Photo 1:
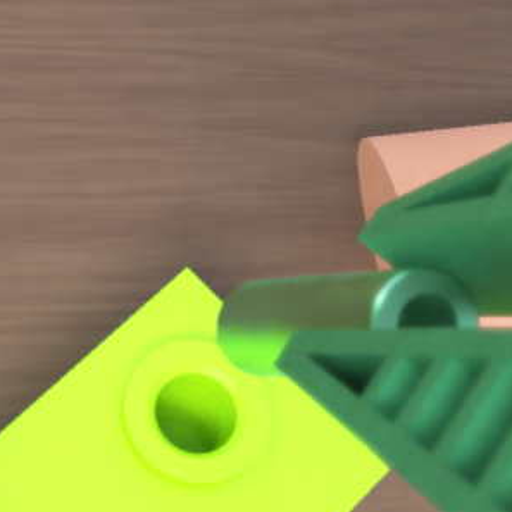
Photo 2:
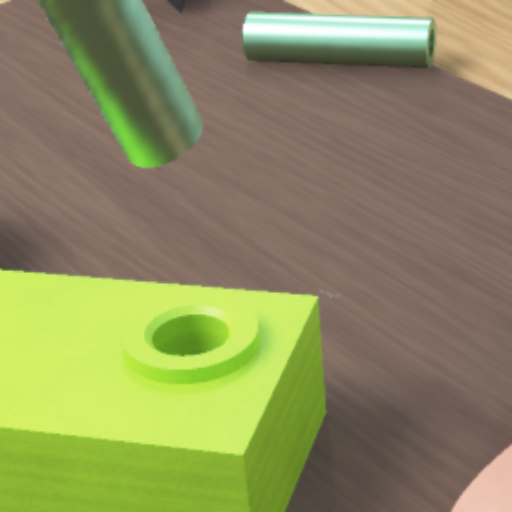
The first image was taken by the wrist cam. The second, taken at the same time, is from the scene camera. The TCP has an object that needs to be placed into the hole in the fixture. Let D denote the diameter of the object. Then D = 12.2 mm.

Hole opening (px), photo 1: (198, 410)
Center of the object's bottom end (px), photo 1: (261, 327)
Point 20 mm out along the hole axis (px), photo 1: (234, 364)
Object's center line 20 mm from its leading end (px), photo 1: (321, 327)
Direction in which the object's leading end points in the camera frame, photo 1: [-0.35, 0.00, 0.94]
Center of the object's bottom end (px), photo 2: (163, 136)
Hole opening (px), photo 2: (189, 330)
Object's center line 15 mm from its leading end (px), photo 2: (120, 56)
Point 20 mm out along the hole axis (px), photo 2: (174, 218)
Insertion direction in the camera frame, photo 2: [0.09, 0.79, 0.61]
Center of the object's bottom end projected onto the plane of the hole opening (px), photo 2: (190, 329)
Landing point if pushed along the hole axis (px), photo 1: (197, 410)

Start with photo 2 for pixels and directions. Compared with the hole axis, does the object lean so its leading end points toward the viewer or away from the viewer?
Away

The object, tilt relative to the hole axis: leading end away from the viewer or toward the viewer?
Away

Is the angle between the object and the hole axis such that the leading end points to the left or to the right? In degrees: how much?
17° right
